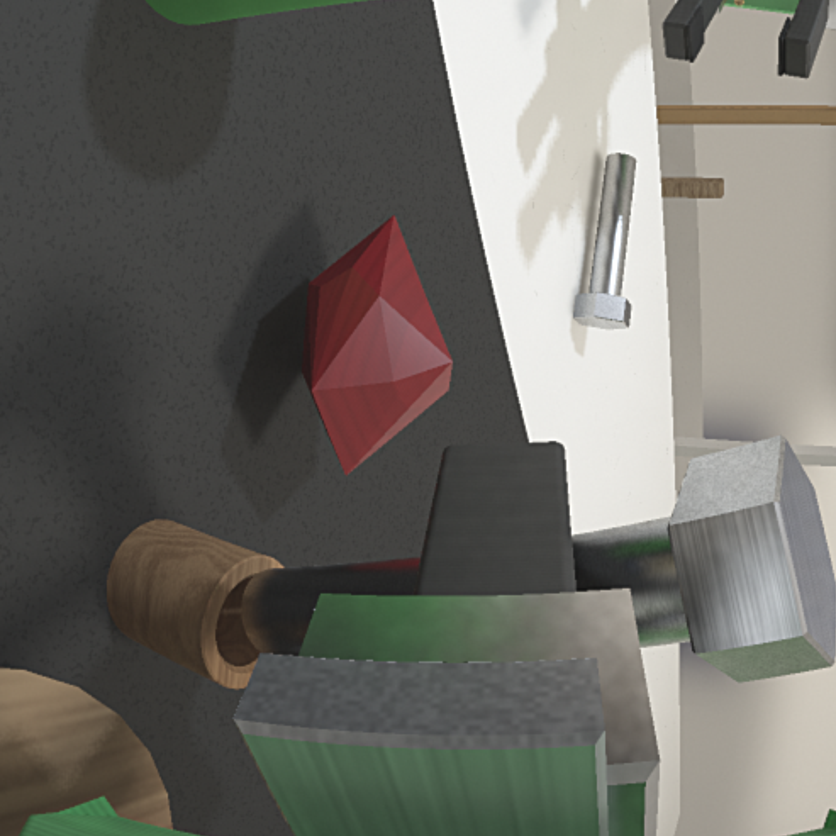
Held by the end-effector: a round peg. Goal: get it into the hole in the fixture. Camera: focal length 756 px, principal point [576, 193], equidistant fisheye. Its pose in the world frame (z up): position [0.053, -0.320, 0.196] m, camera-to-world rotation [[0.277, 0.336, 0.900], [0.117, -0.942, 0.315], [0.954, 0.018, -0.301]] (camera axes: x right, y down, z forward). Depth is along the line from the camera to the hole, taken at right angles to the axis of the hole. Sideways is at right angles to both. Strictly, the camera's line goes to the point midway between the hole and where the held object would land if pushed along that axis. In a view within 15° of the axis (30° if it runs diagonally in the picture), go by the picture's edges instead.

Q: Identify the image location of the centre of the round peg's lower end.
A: [277, 613]

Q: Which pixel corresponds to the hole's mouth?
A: [252, 623]

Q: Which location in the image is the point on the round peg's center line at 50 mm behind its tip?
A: [504, 603]

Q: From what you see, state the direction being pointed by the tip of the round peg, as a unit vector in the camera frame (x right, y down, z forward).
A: [-0.88, 0.34, 0.34]

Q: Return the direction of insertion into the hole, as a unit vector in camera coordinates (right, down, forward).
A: [-0.95, -0.02, 0.30]

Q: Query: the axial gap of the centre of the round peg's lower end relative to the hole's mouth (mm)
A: 6.1 mm

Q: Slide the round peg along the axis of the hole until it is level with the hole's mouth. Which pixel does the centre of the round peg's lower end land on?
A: [252, 604]

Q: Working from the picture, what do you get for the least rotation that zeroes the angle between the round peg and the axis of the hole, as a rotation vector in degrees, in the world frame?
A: [18, 10, 0]

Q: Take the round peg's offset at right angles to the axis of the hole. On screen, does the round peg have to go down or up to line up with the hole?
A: Down

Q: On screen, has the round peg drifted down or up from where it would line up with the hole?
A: Up

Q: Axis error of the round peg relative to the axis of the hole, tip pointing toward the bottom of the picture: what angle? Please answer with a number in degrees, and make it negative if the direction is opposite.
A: +13

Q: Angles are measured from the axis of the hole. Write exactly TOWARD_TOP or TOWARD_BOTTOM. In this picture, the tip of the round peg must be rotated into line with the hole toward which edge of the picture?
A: TOWARD_TOP

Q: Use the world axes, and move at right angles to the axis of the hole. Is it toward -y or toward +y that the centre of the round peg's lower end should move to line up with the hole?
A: -y

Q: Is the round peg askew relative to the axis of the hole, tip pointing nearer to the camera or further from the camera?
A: further

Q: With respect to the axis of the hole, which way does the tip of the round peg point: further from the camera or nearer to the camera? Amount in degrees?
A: further, 16 degrees

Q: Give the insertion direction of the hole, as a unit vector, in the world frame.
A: [0.00, 0.00, -1.00]
